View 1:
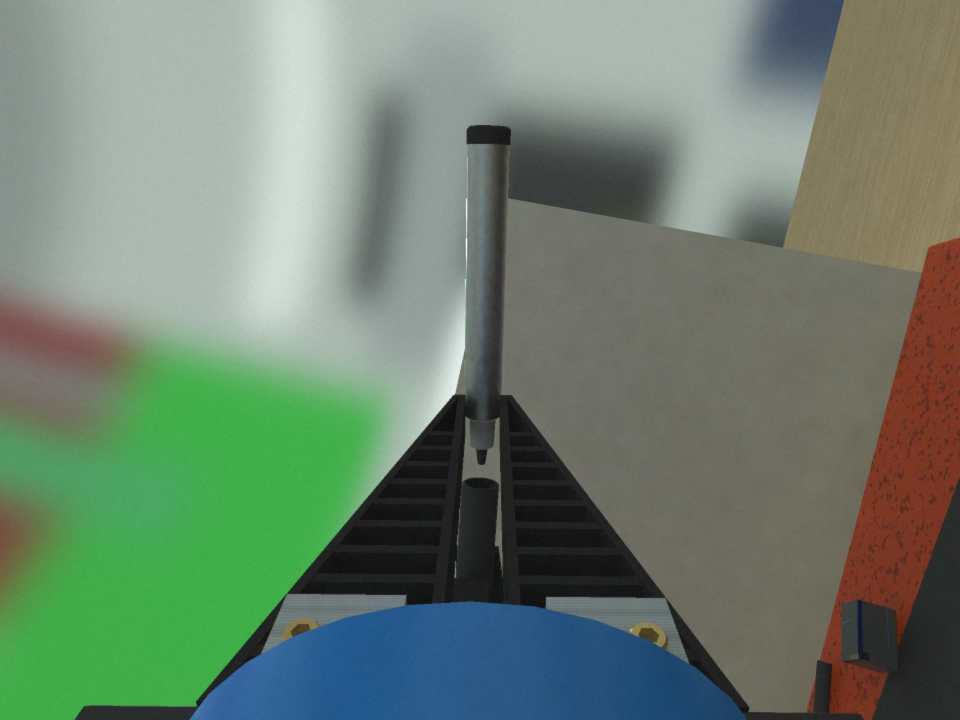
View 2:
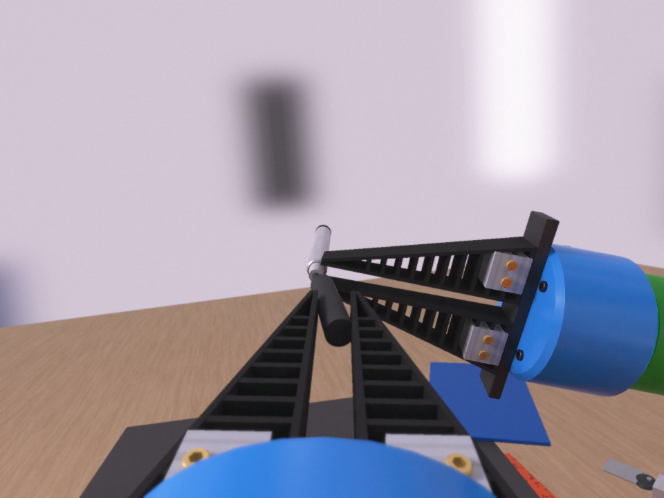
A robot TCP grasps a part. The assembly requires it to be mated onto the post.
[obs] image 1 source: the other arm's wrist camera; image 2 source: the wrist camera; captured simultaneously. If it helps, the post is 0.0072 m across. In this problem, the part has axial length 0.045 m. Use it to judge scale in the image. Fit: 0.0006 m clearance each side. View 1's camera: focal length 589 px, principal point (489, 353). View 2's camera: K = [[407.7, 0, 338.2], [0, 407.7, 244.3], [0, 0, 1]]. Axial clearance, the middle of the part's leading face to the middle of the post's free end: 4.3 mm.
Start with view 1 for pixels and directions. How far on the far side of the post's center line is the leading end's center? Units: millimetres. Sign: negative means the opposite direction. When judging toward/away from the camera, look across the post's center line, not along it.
-3.4
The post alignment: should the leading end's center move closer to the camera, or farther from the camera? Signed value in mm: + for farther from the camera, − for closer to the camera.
3.4
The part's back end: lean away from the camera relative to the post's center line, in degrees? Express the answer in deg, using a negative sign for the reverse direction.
-10
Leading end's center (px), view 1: (480, 483)
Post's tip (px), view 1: (481, 463)
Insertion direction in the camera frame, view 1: [0.02, -0.96, -0.29]
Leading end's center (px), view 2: (322, 285)
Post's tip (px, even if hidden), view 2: (315, 280)
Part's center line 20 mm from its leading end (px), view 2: (328, 303)
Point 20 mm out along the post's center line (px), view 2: (312, 298)
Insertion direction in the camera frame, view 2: [0.01, -0.28, 0.96]
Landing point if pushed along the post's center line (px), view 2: (322, 281)
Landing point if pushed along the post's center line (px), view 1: (480, 469)
